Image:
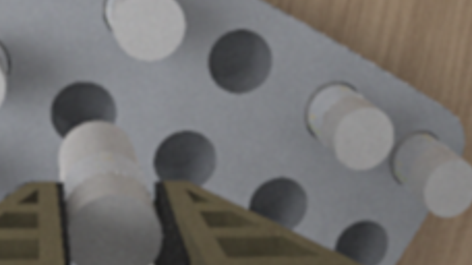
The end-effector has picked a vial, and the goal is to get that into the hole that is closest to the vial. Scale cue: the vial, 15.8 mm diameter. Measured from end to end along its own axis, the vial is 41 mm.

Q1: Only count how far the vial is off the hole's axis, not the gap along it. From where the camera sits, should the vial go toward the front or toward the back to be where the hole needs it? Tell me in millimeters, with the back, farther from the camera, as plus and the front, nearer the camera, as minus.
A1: +2.4 mm

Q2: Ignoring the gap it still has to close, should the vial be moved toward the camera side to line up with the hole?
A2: No

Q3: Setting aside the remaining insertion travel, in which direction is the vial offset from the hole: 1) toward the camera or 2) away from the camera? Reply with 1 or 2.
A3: 1

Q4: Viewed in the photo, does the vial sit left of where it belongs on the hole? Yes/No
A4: No

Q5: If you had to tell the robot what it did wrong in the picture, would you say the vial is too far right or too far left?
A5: I'd say it's too far right.

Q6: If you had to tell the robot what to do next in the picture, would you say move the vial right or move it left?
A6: I'd say move it left.
